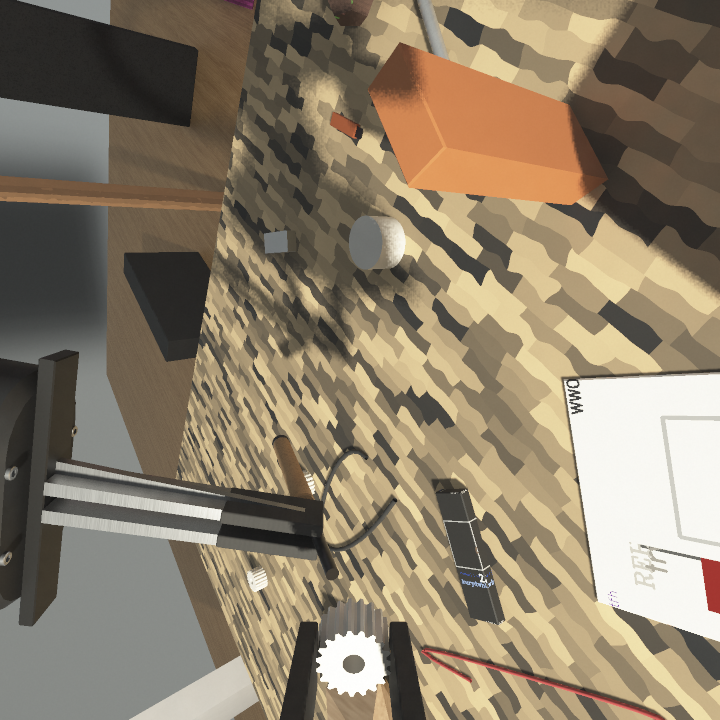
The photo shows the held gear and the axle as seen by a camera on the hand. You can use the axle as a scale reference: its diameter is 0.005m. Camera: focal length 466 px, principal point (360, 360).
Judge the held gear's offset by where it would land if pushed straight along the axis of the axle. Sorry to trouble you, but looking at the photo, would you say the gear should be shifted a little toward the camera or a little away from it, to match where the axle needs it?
toward
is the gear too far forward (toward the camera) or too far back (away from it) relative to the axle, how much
too far back, 4.0 mm
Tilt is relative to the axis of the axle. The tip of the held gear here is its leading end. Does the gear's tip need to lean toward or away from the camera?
It needs to lean toward the camera.
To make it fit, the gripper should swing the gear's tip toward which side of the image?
Left
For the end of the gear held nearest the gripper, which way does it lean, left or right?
left
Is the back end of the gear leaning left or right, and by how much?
Left, 16°
